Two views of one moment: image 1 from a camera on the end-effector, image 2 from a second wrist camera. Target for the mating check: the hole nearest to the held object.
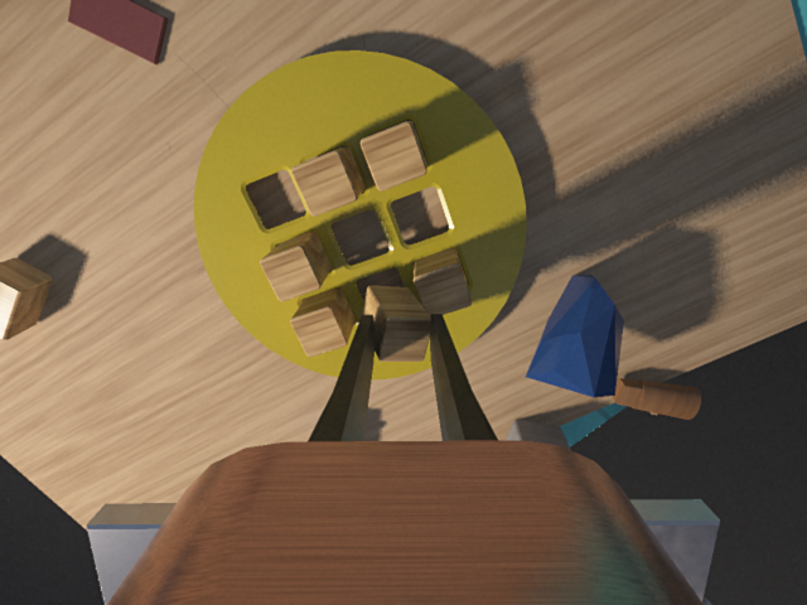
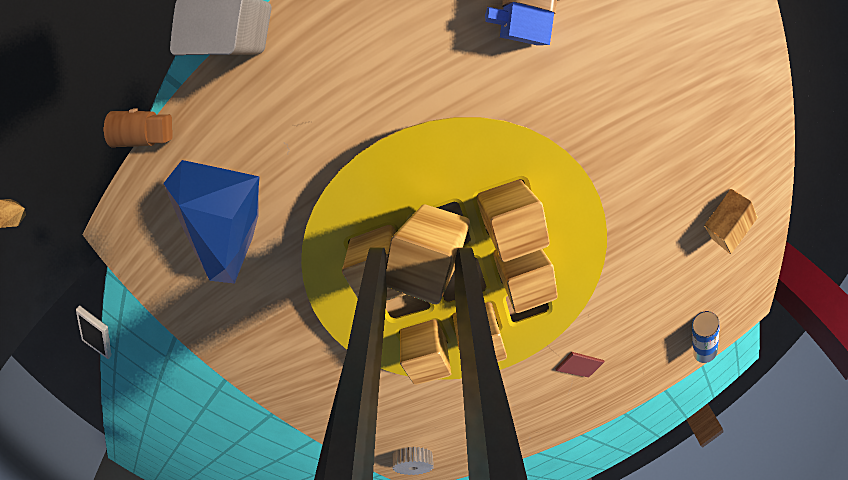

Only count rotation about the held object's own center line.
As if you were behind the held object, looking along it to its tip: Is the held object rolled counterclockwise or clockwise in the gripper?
clockwise
